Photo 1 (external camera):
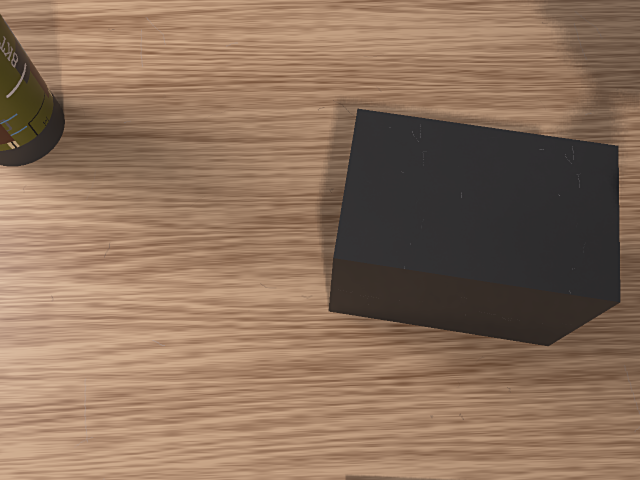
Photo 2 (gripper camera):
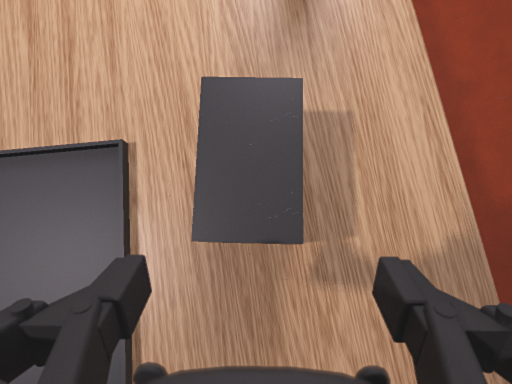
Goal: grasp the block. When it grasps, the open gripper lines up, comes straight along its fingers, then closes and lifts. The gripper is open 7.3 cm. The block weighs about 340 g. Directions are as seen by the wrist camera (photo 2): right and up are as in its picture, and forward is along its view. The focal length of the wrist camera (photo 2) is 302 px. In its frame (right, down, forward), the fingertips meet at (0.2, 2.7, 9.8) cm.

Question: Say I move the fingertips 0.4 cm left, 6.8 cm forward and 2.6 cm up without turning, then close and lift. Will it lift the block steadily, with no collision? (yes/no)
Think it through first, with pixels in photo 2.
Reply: Open fingertips: (185, 193) and (318, 194)
Their height above the table: 6.5 cm
Way in: clear.
The fingers overlap it by 0.8 cm from their tips.
Width at the pads: 5.8 cm
Once gripped, the pads press on it head-on.
Weight: about 340 g
Center of mass: (251, 170)
The pads can hold that.
Answer: yes
